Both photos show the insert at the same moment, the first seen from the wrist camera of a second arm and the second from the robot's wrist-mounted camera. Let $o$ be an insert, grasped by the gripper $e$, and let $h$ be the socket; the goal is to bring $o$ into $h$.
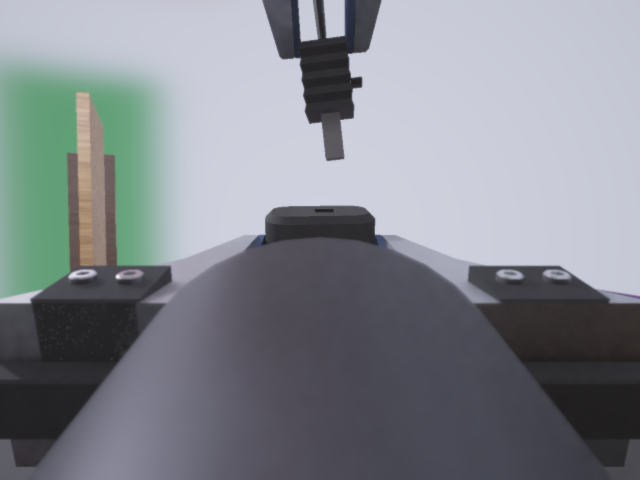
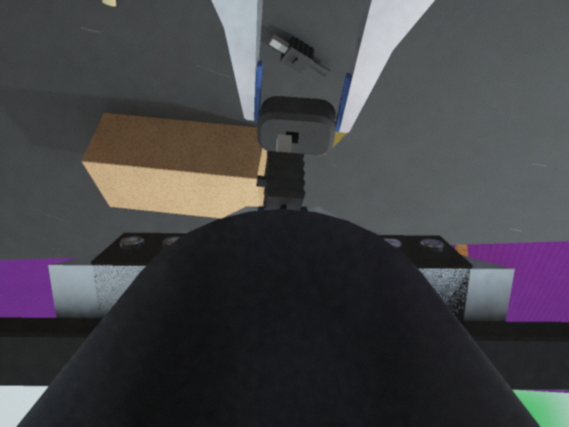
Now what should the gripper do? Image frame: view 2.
Swing the insert's tail end 6.3 degrees left and 12.6 degrees closer to the camera, pivoting on its tip. Turn it 6.9 degrees counterclockwise, as seen from its tail end. Move the insert 3.3 mm right and 12.3 mm farther from the camera. Then slide it straight in.
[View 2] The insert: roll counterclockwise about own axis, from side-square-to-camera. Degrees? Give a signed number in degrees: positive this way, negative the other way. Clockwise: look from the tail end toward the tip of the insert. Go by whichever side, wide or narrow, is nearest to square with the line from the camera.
-7.0
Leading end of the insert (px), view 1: (335, 159)
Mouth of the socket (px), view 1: (324, 210)
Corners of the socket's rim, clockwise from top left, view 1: (314, 209), (333, 208), (335, 212), (315, 212)
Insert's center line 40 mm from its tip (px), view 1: (321, 27)
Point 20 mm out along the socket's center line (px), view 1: (324, 150)
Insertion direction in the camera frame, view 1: [0.00, 0.97, 0.24]
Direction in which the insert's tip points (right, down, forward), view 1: [0.11, 0.99, 0.02]
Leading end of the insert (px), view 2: (283, 139)
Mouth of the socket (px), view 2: (291, 137)
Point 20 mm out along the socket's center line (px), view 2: (287, 165)
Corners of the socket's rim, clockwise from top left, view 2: (284, 131), (298, 132), (298, 143), (284, 142)
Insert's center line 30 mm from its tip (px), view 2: (283, 200)
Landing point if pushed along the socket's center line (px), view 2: (287, 114)
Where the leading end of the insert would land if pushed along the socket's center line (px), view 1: (334, 217)
